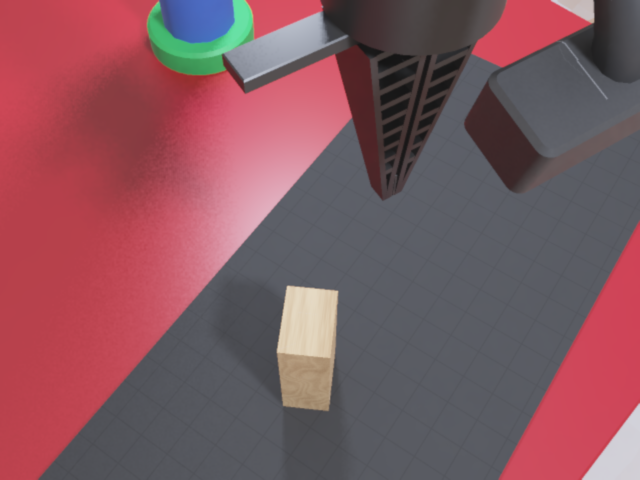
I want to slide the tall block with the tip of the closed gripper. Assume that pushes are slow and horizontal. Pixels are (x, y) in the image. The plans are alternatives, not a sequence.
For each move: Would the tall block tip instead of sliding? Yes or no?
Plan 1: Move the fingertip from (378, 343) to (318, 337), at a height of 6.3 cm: Yes
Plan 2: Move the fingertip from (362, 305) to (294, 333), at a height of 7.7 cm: Yes
